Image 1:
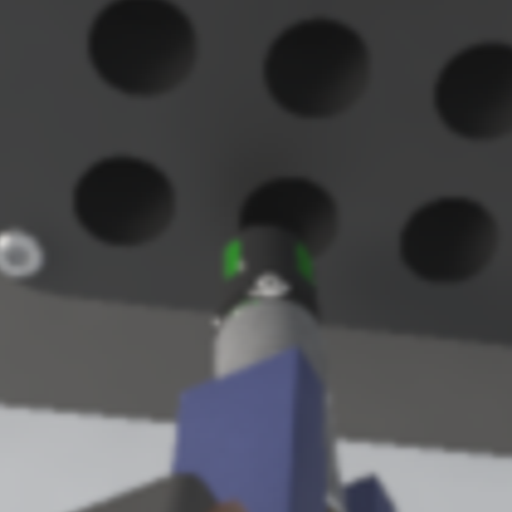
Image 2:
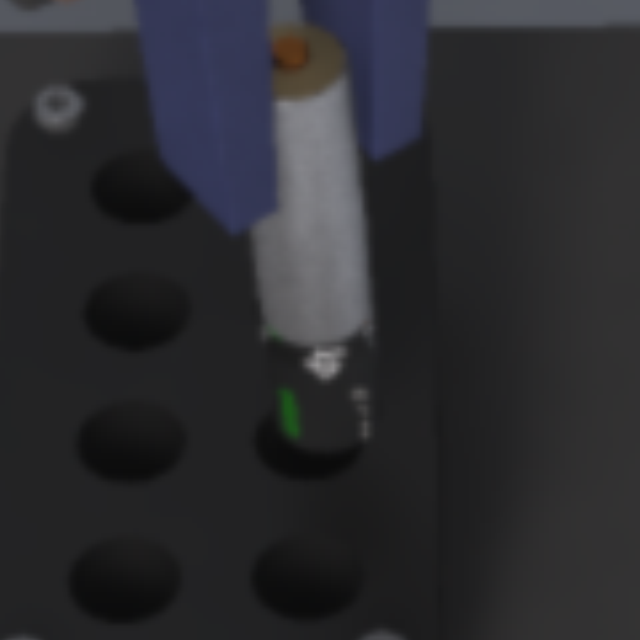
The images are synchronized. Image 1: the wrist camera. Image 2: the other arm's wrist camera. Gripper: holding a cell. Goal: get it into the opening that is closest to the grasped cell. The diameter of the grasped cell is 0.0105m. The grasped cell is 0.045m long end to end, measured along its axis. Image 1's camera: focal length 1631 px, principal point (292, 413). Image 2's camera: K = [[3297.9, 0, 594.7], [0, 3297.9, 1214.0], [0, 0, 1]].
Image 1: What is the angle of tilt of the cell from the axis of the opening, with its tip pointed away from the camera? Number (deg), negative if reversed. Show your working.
Tip at (263, 268)
10 mm back along its center line: (268, 318)
If it were straight, that would be at (267, 320)
The difference has a component of 1.7 px closer to the camera
At about 8.31 px/mm, that's 1.7 / 8.31 = 0.2 mm
Its rear end leans asin(0.2 / 10) = 1° that way, so its tip points farther from the camera
=> 1
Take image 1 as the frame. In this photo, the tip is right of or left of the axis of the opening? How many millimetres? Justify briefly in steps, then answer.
Tip at (263, 268), opening at (289, 221)
Gap along the axis ≈ 6.3 mm
Pushed straight in, it lands at (261, 237)
Its miss has a component of 28.6 px left
Scale that way ≈ 9.16 px/mm
Offset = 28.6 / 9.16 = 3.1 mm
=> 3.1 mm left
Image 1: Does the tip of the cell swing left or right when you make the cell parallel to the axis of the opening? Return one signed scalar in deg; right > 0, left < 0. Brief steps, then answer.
Tip at (263, 268)
10 mm back along its center line: (268, 318)
If it were straight, that would be at (267, 320)
The difference has a component of 0.6 px right
At about 9.87 px/mm, that's 0.6 / 9.87 = 0.1 mm
Its rear end leans asin(0.1 / 10) = 1° that way, so its tip points left
=> 1
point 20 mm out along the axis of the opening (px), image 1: (299, 325)
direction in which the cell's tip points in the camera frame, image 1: [-0.06, -0.58, 0.81]
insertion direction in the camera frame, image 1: [-0.05, -0.60, 0.80]
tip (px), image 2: (328, 414)
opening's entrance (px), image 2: (309, 439)
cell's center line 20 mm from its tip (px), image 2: (312, 264)
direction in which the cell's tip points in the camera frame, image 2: [0.01, 0.49, 0.87]
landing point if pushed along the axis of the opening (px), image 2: (331, 459)
